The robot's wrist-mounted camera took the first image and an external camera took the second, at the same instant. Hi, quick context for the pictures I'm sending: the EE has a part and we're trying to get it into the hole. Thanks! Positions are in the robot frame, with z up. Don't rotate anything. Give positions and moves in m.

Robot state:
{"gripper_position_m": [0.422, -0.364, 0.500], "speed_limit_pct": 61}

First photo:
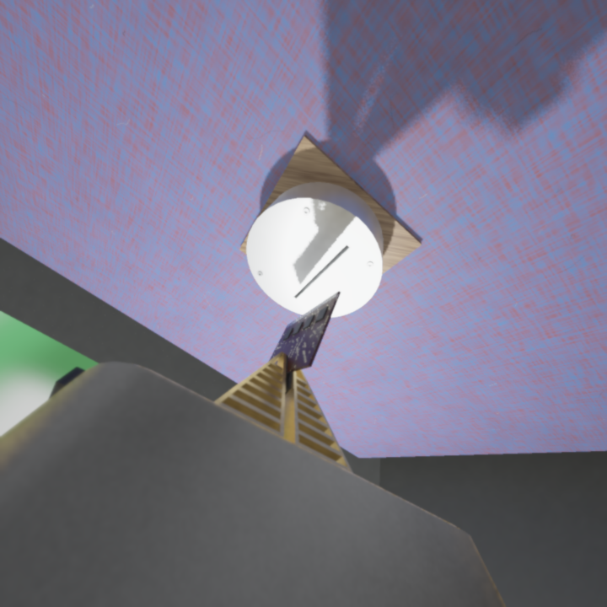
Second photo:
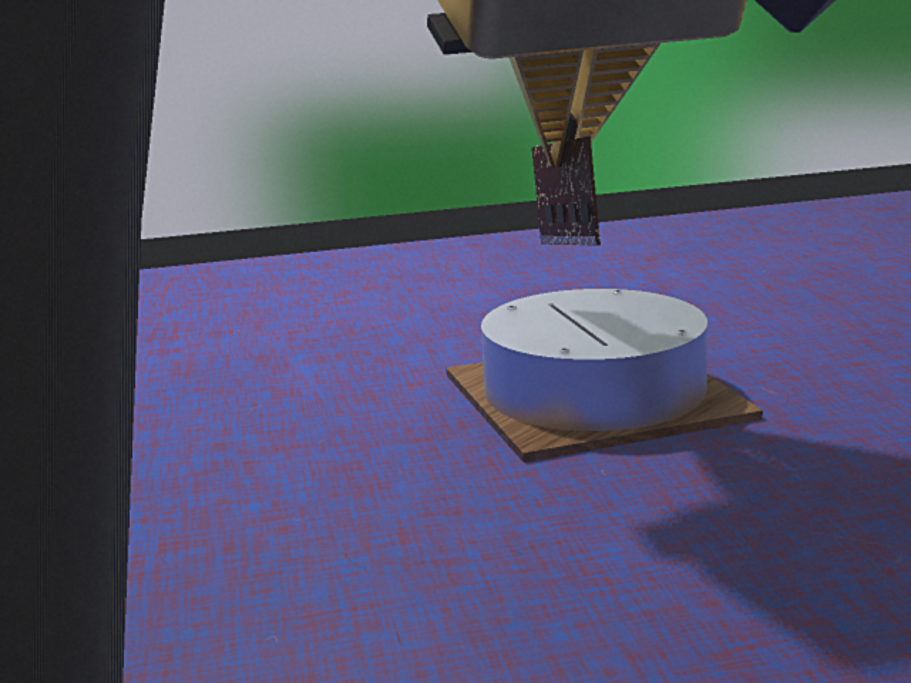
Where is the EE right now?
[0.422, -0.364, 0.500]
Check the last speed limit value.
61%
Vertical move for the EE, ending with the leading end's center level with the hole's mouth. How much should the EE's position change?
[0.000, 0.000, -0.037]
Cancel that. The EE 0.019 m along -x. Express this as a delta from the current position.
[-0.019, 0.000, 0.000]
